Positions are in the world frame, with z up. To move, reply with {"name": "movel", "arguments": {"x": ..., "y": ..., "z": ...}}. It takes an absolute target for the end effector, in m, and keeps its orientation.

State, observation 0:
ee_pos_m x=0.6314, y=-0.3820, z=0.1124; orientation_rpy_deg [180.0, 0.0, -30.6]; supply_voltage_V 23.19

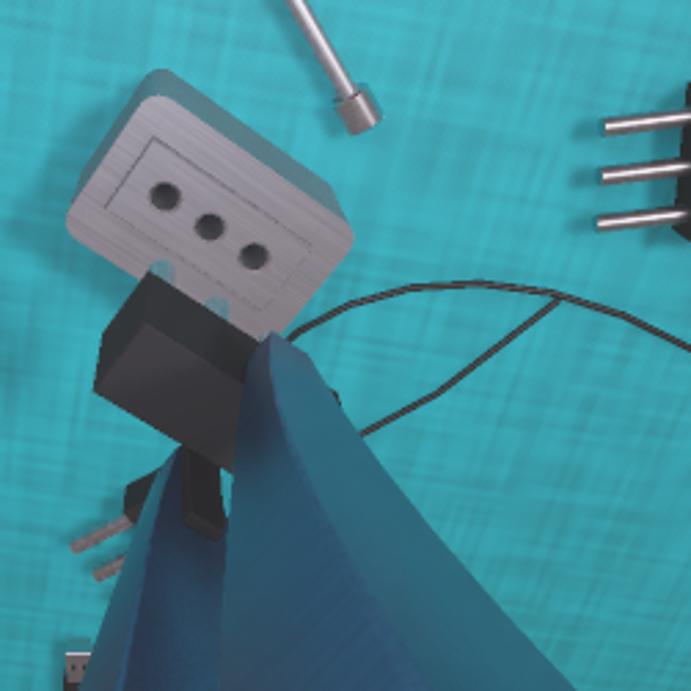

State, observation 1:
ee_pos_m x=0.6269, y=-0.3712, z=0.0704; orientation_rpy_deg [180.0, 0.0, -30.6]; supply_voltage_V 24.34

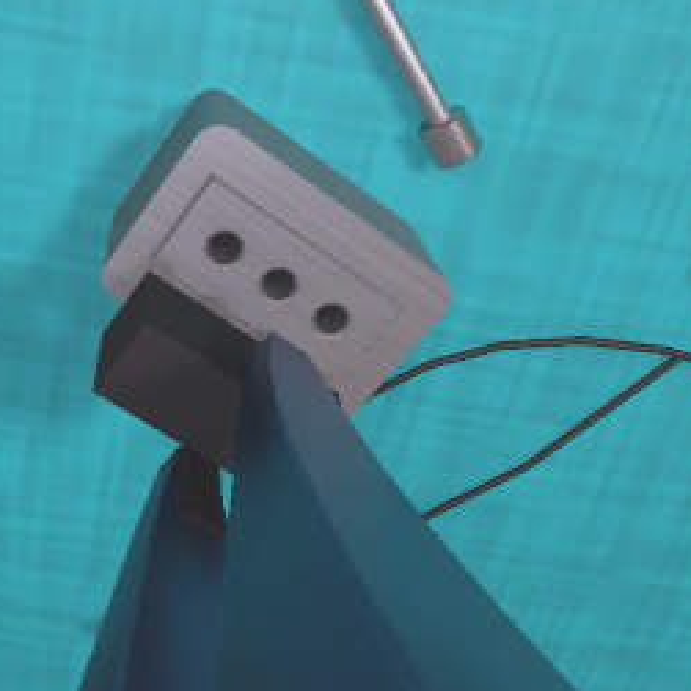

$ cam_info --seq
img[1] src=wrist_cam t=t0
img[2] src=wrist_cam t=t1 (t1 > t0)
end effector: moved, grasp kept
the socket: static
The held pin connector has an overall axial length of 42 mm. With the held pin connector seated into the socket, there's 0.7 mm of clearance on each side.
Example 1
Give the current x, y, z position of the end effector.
x=0.6269, y=-0.3712, z=0.0704
